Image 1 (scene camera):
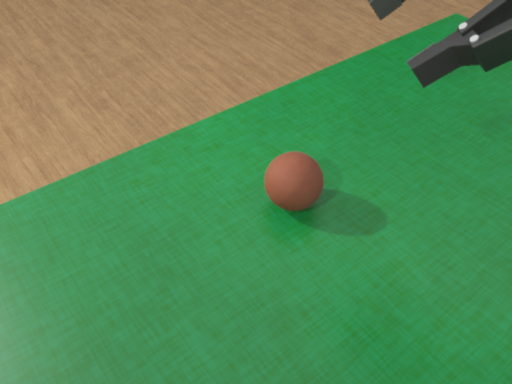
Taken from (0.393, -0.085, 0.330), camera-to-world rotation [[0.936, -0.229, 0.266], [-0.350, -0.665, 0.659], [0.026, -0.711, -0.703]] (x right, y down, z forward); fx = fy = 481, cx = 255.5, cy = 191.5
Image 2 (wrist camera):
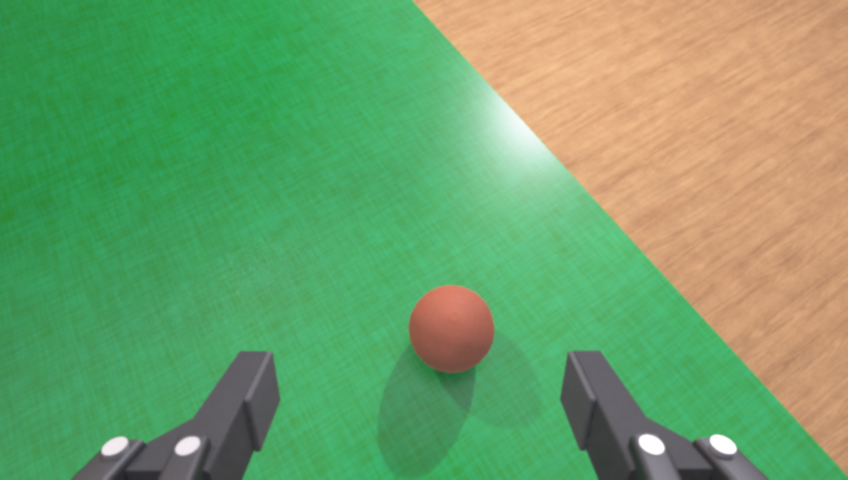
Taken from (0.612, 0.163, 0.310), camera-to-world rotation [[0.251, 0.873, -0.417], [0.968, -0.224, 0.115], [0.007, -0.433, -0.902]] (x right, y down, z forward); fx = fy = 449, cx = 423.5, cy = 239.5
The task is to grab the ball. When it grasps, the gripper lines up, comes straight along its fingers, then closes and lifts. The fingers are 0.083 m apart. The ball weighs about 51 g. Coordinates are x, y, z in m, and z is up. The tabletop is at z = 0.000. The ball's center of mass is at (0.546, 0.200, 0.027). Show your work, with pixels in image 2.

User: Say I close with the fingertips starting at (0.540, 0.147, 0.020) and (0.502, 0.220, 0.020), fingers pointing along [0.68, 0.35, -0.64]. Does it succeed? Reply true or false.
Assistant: Open fingertips: (368, 342) and (461, 263)
Their height above the table: 0.020 m
Way in: clear.
The fingers overlap it by 0.004 m from their tips.
They only catch its edge, so the first finger pushes it aside.
Answer: false
